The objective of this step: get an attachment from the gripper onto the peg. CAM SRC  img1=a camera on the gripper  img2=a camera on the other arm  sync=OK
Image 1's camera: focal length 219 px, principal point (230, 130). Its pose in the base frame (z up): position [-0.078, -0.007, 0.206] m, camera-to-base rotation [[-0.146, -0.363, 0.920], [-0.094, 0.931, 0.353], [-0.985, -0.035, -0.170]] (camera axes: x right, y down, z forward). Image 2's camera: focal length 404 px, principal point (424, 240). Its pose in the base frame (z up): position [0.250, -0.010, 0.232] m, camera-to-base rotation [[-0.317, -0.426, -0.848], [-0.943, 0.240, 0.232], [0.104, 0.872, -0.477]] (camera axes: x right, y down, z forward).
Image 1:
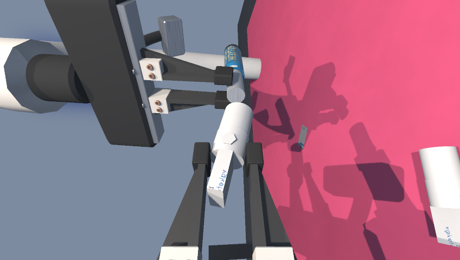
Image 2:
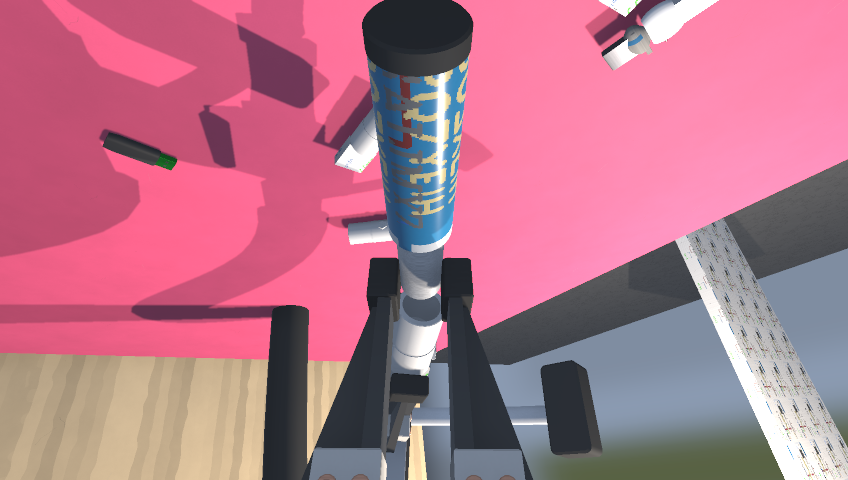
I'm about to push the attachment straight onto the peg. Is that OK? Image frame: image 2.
No. Swing the attachment's tail end 9° right and 13° farther from the camera, pivoting on its leading end. Move the attachment 1.5 mm closer to the camera. Then push it straight on.
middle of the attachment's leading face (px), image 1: (239, 112)
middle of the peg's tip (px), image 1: (235, 95)
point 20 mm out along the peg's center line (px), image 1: (236, 108)
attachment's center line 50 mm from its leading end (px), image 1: (224, 166)
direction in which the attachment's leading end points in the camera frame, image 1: [0.21, -0.74, 0.64]
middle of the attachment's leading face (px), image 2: (421, 305)
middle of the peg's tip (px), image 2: (420, 281)
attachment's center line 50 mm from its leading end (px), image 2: (407, 363)
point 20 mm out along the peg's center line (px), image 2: (421, 302)
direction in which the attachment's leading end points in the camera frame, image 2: [0.16, -0.72, -0.67]
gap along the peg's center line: 25.8 mm
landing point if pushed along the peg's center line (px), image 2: (421, 277)
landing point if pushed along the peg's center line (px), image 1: (237, 95)
